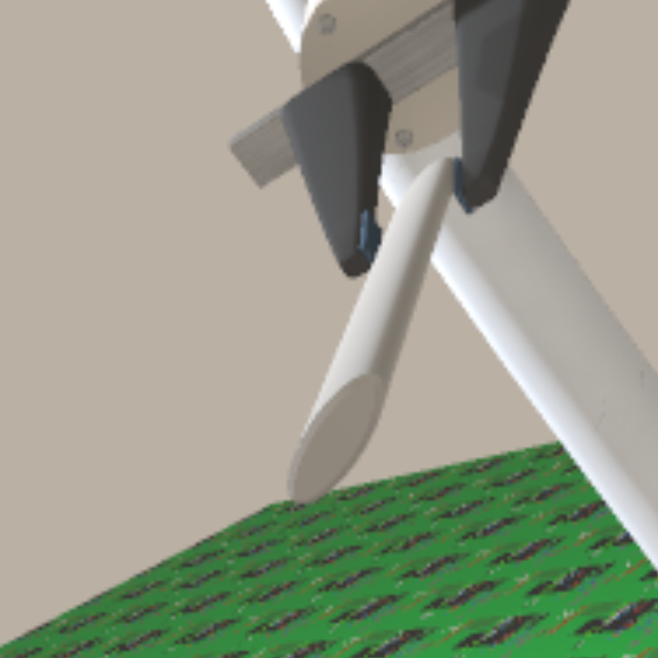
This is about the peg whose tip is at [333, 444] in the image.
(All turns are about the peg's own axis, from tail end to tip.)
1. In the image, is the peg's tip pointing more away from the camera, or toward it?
toward
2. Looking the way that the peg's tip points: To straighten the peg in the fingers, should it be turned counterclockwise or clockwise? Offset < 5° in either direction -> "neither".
counterclockwise
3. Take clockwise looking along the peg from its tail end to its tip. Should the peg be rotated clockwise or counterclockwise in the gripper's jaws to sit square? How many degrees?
counterclockwise, 28°
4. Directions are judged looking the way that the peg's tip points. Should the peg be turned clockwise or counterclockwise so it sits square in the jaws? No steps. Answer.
counterclockwise
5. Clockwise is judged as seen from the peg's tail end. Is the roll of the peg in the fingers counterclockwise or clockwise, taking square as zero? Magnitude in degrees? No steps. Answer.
clockwise, 28°
